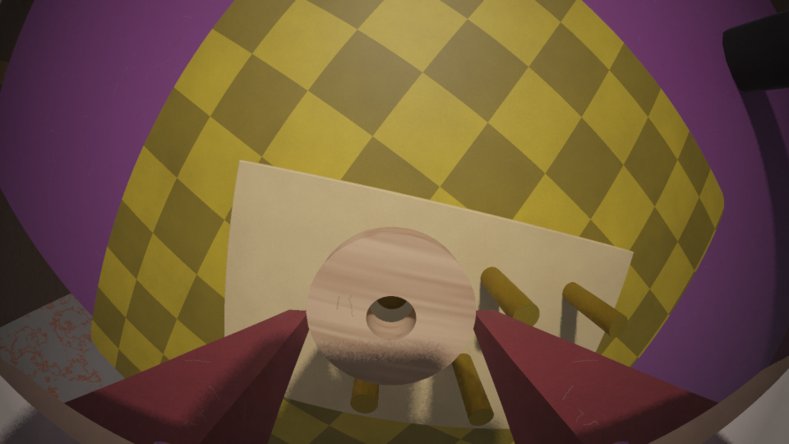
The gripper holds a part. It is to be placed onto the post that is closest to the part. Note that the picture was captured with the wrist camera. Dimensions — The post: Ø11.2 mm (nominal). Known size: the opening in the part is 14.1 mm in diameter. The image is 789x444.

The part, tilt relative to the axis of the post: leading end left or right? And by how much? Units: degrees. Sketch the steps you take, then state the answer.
Leading end at [391, 302]
10 mm back along its center line: [391, 316]
If it were straight, that would be at [391, 316]
The difference has a component of 0.0 px right
At about 3.52 px/mm, that's 0.0 / 3.52 = 0.0 mm
Its tail end leans asin(0.0 / 10) = 0° that way
Answer: 0°
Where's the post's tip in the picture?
[392, 294]
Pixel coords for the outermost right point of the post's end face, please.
[408, 294]
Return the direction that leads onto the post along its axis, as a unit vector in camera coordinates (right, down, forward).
[0.00, -0.15, 0.99]
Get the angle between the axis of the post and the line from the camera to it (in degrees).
23°
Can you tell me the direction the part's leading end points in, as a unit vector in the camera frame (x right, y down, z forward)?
[0.00, -0.15, 0.99]
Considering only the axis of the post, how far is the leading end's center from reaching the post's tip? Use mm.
6.9 mm
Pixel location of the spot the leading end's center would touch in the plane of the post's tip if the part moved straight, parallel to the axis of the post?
[391, 294]
